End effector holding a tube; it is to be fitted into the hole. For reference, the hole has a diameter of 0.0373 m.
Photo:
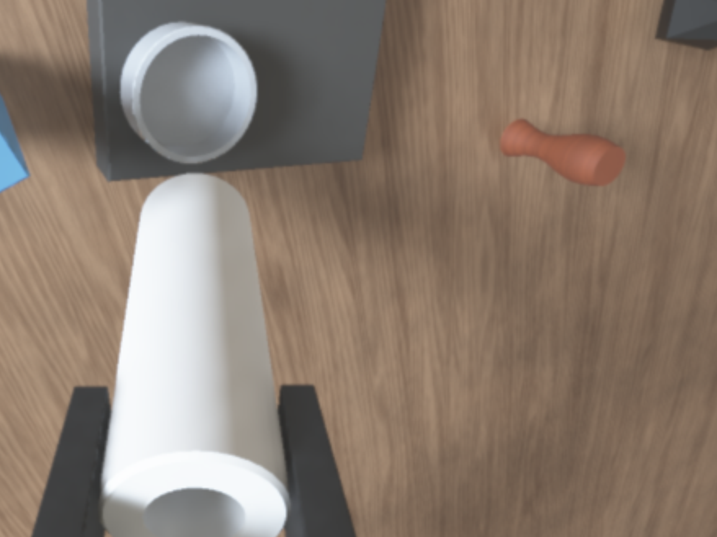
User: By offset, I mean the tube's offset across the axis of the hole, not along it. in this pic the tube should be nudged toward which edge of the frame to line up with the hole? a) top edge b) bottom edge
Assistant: a
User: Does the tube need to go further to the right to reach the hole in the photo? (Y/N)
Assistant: Y
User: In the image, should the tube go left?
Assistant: No
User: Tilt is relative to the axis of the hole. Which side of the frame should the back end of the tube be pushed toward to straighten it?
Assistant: Right
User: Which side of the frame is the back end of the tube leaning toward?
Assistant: Left
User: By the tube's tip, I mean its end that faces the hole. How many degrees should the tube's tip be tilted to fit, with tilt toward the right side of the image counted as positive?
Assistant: -19°
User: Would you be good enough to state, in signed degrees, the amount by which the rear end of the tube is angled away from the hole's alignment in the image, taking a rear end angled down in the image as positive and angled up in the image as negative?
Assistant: +8°
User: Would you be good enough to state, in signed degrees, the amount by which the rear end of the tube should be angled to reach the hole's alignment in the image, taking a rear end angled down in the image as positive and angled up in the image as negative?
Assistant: -8°
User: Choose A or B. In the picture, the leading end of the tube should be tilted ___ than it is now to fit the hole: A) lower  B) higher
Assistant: A
